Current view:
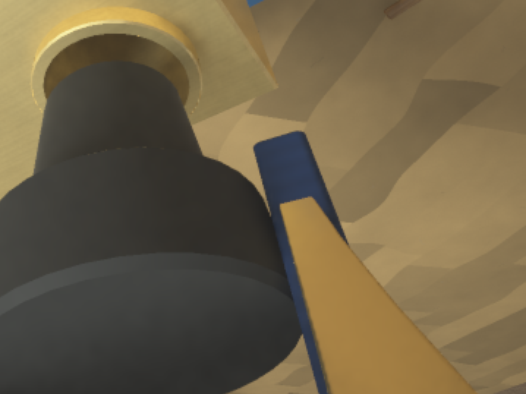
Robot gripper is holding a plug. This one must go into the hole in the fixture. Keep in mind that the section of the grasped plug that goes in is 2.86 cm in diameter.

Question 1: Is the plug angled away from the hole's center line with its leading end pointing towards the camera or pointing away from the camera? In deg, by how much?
away, 5°
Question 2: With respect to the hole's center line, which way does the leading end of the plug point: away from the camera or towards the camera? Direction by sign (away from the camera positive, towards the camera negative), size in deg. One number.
5
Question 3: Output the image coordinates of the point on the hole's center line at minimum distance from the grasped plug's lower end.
(115, 117)
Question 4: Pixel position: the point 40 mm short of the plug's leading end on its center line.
(138, 347)
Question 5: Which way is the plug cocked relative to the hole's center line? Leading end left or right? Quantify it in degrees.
left, 5°
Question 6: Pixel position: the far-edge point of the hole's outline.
(114, 138)
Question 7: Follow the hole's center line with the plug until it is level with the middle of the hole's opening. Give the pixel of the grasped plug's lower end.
(114, 91)
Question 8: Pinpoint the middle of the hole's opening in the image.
(116, 91)
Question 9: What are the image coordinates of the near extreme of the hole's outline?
(118, 33)
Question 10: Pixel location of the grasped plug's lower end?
(113, 117)
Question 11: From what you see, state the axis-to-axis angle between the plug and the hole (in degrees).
7°
